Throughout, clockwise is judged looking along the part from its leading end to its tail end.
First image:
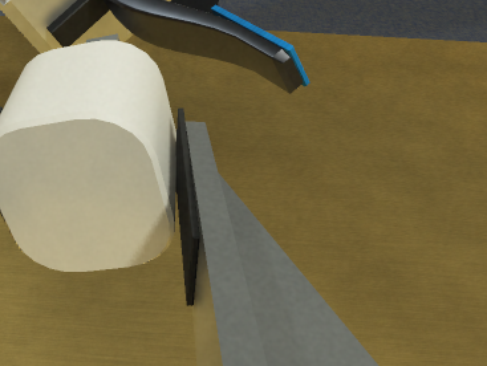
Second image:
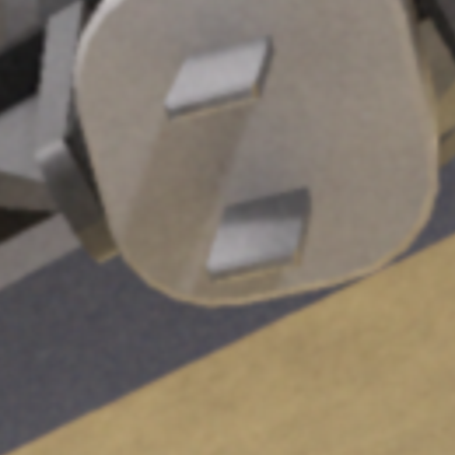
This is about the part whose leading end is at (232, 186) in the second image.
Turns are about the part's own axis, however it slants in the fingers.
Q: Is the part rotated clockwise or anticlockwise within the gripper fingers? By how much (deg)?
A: 14 degrees clockwise
